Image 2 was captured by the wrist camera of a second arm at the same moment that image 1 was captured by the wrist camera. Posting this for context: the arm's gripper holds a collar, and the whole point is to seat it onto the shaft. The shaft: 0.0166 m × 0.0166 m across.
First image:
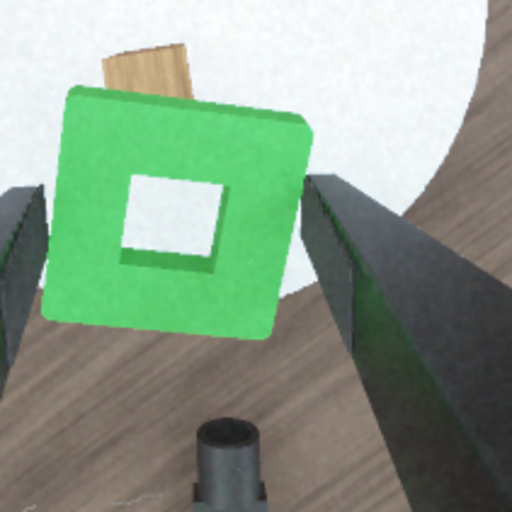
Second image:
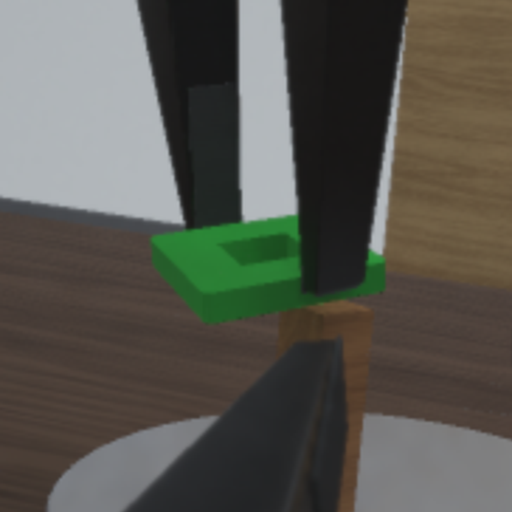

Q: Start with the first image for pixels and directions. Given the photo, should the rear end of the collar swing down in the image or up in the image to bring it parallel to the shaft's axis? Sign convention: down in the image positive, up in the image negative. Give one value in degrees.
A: -11
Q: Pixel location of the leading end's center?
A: x=171, y=209
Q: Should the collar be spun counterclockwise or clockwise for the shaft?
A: Counterclockwise
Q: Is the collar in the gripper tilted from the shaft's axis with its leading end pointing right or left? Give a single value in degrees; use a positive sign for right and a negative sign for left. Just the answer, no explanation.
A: -5
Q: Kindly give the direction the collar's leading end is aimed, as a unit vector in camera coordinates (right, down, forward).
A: [-0.07, -0.34, 0.94]
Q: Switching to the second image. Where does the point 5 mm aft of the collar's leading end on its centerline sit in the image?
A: x=265, y=257
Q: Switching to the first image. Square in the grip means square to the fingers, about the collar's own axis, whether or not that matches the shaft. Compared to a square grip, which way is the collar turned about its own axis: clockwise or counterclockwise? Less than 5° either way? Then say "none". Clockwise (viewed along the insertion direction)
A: Clockwise
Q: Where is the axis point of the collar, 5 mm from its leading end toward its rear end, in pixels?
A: x=173, y=220
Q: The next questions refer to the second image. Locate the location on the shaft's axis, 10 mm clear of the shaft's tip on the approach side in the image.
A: x=331, y=265
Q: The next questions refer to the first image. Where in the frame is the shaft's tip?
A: x=150, y=95
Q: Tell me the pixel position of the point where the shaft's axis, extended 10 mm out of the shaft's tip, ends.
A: x=147, y=100
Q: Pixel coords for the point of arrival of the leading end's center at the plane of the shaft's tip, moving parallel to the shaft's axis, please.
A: x=171, y=200
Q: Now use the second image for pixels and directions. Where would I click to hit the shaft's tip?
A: x=327, y=305
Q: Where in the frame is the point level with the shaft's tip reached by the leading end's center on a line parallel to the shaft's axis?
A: x=263, y=312
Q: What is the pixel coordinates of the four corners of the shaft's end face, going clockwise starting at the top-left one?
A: x=281, y=300, x=331, y=296, x=374, y=310, x=324, y=315
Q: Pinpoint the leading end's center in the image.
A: x=266, y=277
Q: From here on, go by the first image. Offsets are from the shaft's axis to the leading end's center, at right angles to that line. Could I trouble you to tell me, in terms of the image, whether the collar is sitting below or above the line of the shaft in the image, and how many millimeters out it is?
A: Below, 20.6 mm
